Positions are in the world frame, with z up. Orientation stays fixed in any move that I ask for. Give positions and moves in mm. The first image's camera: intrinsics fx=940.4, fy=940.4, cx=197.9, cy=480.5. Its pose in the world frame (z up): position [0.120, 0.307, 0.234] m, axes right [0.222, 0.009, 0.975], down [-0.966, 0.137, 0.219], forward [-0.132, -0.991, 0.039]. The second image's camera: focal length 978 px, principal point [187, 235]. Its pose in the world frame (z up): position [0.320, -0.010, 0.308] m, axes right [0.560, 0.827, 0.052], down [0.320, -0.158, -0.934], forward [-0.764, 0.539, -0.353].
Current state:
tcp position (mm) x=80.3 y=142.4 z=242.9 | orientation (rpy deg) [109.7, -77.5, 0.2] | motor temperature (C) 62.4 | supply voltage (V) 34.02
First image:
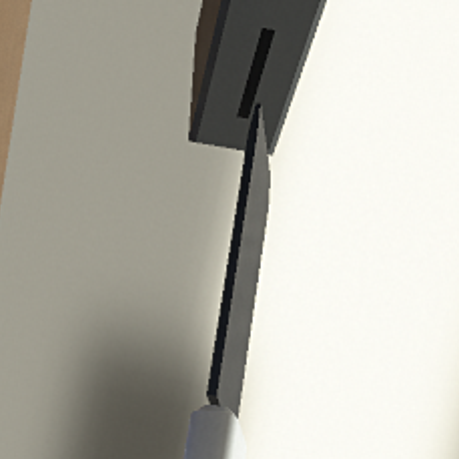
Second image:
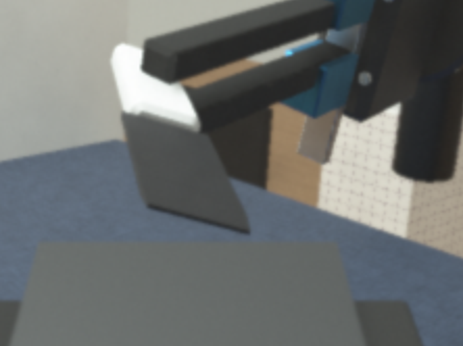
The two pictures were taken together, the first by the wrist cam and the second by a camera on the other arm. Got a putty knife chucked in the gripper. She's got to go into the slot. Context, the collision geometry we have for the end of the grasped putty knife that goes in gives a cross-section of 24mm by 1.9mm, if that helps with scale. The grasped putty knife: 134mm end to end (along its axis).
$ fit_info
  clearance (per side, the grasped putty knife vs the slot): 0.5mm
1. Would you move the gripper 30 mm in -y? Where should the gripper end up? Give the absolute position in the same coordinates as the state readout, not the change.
x=80.3 y=112.4 z=242.9
